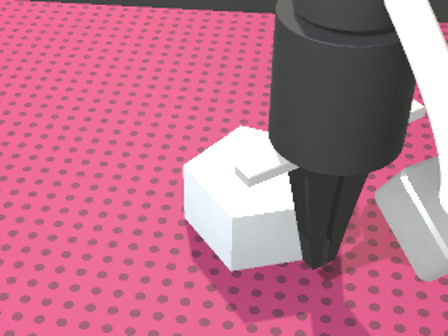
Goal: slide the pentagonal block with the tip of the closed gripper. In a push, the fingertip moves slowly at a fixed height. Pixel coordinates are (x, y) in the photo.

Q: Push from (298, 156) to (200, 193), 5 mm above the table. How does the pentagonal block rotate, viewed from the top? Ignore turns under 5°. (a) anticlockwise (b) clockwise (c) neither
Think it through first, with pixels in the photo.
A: In the photo, it goes mostly left.
The center of mass is at (259, 196). Projected to the push's height, it's at (258, 215).
The push's line passes above the center of mass.
Pushing left, above the center of mass, turns it counterclockwise.
Answer: a
